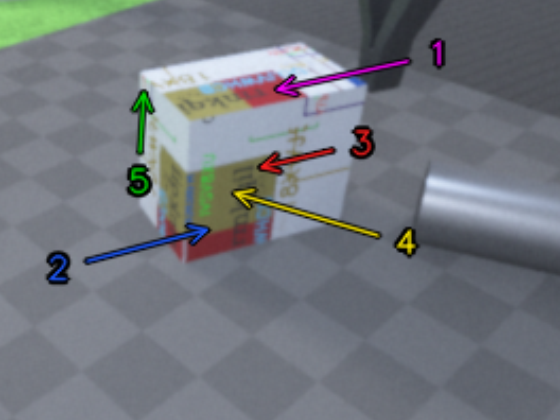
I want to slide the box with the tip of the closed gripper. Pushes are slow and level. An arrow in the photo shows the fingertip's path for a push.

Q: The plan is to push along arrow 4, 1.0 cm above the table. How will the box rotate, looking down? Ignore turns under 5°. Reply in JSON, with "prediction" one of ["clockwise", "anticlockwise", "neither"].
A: {"prediction": "anticlockwise"}
